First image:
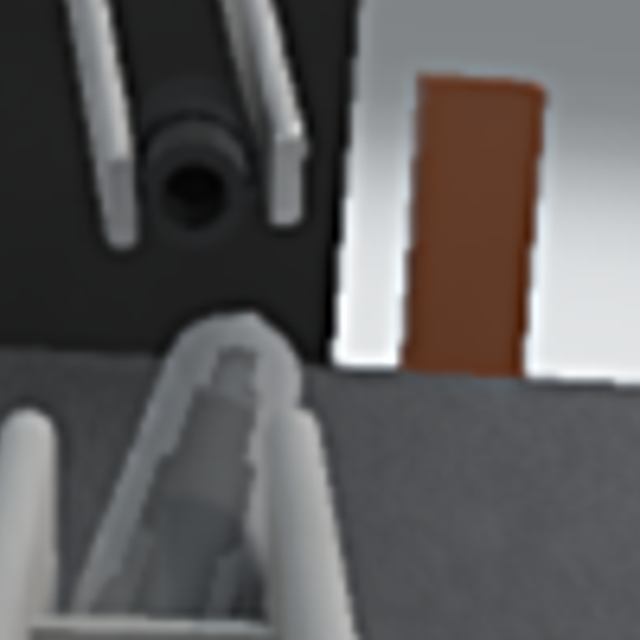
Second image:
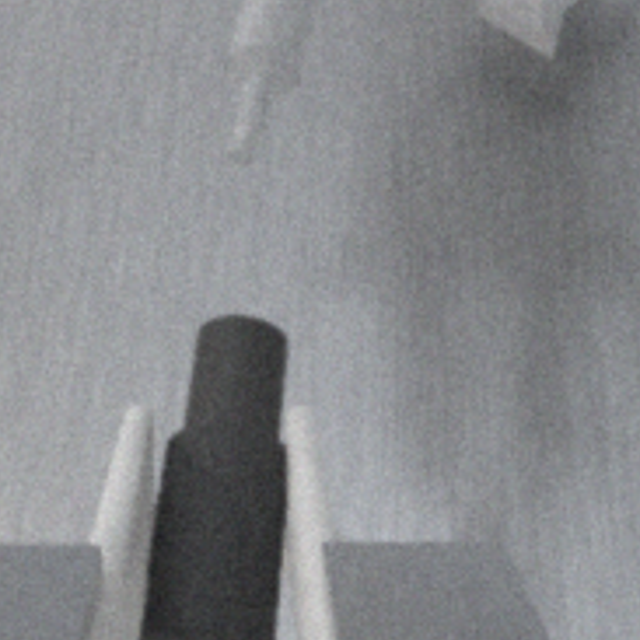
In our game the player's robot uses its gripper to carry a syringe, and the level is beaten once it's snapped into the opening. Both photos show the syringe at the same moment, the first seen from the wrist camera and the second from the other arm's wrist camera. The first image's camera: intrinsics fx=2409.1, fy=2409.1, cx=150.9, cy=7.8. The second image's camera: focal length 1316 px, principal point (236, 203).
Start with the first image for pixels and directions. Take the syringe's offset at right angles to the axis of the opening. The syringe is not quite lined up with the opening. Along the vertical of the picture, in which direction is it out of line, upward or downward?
Downward
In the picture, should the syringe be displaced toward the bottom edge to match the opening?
No
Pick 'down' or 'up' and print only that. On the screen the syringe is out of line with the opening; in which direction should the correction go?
up
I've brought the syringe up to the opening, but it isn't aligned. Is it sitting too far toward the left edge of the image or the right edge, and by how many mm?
The right edge, 4 mm
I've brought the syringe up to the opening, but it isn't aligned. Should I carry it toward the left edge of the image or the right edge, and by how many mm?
The left edge, 4 mm
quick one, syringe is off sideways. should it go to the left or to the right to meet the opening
to the left
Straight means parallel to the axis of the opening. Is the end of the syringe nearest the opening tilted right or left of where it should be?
right
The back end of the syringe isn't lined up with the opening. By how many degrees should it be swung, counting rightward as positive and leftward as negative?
+5°
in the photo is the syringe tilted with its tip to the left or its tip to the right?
right
